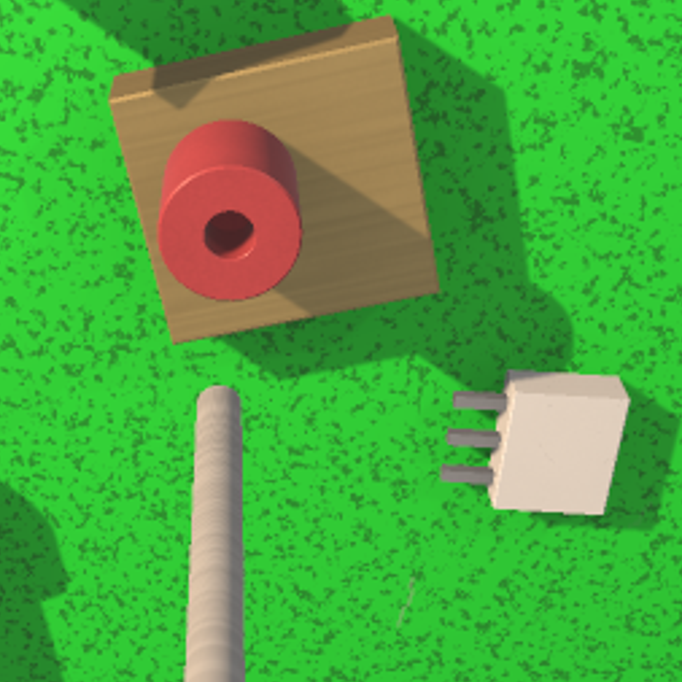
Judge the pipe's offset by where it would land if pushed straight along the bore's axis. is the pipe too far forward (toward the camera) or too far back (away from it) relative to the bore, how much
too far back, 13.0 mm
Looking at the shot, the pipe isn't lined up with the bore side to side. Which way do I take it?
Right
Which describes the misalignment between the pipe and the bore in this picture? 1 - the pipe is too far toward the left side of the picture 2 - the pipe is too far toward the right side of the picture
1
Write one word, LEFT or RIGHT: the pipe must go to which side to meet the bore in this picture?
RIGHT
